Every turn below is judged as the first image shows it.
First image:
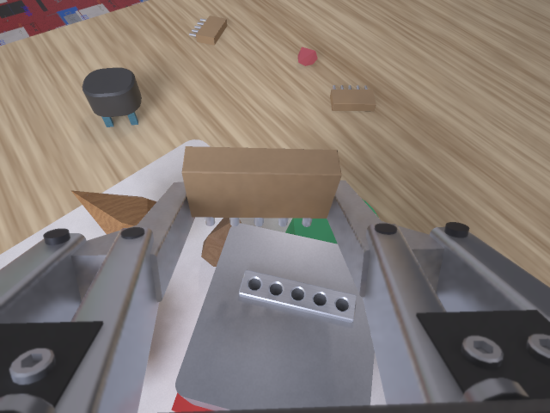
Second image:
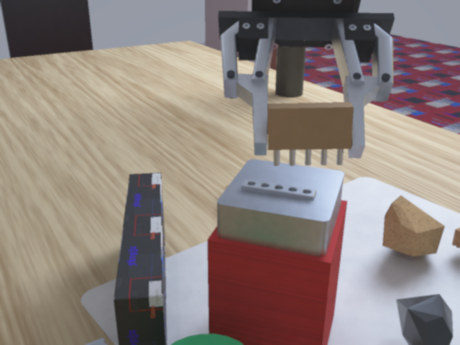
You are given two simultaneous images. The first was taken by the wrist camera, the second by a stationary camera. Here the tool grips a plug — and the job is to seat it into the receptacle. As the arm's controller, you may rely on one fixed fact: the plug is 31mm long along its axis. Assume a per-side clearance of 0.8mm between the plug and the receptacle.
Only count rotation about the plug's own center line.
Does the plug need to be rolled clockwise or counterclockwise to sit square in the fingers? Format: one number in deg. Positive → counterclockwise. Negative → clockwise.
0

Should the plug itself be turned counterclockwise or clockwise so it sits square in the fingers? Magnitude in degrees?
0 degrees

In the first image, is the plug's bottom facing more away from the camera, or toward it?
away
